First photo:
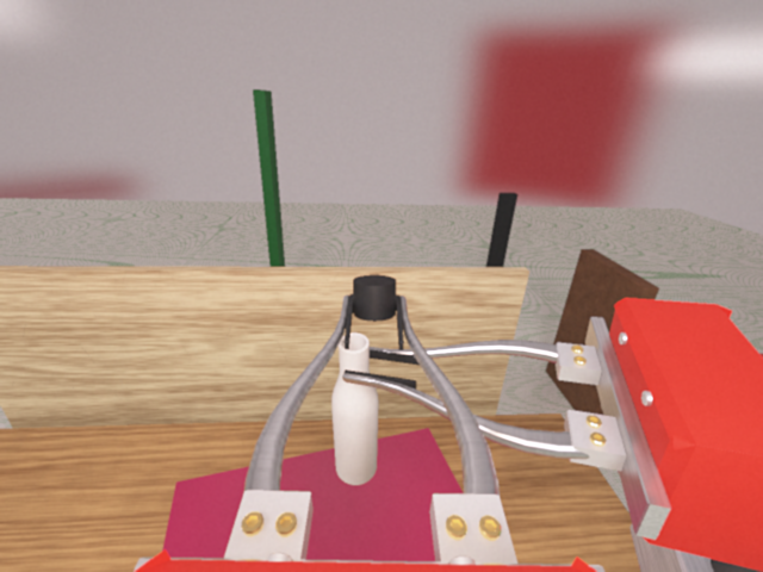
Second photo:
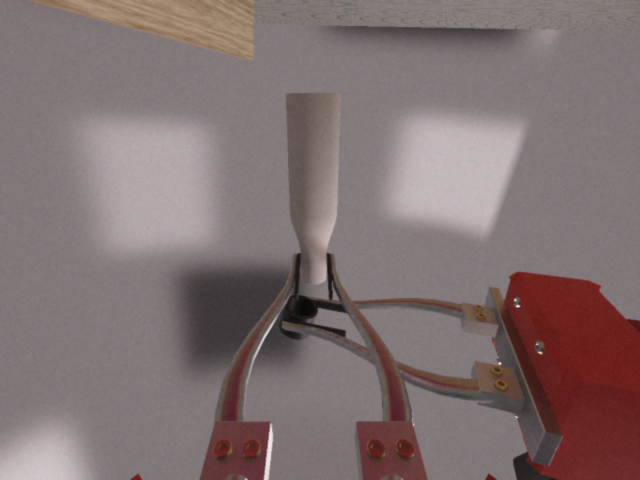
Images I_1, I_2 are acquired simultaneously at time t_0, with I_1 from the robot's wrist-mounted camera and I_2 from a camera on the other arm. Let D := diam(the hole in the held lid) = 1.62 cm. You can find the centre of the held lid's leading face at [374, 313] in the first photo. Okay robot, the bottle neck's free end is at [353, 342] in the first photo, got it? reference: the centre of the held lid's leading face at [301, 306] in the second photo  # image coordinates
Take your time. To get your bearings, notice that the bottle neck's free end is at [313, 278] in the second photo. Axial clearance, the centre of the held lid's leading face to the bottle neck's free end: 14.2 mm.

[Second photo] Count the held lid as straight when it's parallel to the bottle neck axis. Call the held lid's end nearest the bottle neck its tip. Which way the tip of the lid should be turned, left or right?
It should be turned to the left.
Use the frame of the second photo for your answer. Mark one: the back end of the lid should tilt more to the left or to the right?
right
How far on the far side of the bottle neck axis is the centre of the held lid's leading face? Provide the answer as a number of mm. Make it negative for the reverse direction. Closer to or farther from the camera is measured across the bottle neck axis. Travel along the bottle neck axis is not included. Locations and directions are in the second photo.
-8.0
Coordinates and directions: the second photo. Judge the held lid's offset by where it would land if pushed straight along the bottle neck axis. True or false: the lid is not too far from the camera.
True
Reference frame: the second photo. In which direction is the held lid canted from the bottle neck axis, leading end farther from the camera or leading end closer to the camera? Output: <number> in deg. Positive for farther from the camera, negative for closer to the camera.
-6
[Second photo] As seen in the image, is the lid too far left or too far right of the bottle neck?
Too far left
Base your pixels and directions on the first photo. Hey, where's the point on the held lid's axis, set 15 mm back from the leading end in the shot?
[374, 283]
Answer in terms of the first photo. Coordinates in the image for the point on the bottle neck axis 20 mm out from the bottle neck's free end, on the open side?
[353, 309]
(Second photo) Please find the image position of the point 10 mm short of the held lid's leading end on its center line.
[297, 318]
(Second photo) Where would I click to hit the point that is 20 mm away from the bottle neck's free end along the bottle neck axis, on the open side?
[313, 306]
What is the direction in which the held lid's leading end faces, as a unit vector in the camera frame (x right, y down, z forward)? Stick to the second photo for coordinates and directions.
[0.25, -0.85, -0.46]
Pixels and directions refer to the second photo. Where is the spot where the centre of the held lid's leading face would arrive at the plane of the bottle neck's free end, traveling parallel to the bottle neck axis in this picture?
[301, 285]
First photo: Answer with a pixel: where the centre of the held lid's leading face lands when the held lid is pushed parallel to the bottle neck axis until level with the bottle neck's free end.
[374, 337]
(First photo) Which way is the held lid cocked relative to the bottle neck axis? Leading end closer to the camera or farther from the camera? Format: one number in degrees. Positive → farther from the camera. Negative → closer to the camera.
-16
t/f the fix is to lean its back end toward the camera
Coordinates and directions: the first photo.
true
